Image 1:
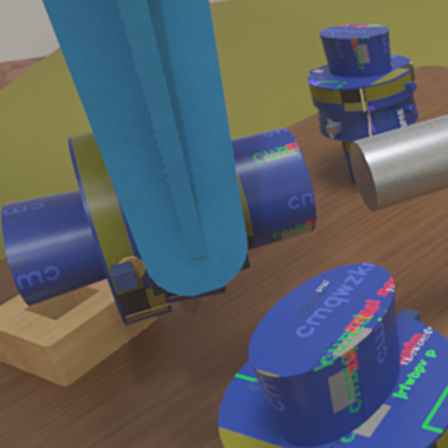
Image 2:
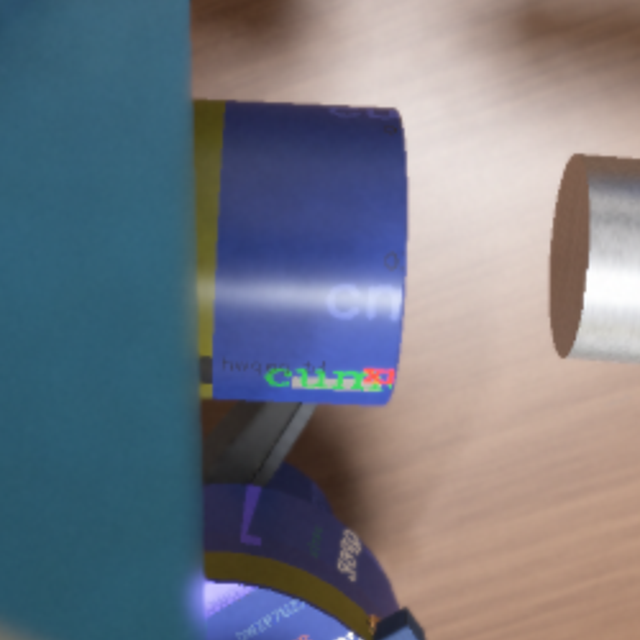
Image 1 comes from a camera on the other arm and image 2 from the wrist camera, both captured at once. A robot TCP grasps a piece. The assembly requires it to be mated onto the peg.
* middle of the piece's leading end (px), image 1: x=298, y=180
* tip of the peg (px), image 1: x=363, y=177
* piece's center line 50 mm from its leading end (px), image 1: x=67, y=240
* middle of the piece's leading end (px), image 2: x=390, y=255
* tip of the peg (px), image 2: x=568, y=255
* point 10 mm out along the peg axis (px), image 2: x=452, y=245
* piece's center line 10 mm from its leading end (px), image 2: x=272, y=250
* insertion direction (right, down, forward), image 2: [1.00, 0.08, -0.04]
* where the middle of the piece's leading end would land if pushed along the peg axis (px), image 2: x=576, y=271
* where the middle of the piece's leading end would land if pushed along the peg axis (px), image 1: x=360, y=161

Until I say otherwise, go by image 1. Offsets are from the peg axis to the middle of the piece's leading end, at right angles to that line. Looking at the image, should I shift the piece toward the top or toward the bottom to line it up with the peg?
Shift it toward the bottom of the image.

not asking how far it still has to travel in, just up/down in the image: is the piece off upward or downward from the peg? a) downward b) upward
b

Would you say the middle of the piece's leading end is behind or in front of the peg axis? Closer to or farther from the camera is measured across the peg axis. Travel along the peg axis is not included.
in front

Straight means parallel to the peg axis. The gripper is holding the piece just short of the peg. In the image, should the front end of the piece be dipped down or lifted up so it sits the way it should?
up

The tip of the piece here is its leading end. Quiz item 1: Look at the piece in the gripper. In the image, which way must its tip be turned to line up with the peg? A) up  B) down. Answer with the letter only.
A

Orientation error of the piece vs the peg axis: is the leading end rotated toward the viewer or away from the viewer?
away

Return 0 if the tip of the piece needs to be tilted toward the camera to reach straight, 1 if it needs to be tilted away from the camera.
0

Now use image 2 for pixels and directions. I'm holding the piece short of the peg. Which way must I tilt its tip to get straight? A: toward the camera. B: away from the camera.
A

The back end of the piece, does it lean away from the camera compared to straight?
No

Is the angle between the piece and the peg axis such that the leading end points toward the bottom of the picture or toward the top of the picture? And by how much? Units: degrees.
up, 2 degrees

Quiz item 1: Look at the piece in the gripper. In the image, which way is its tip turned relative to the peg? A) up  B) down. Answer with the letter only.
A
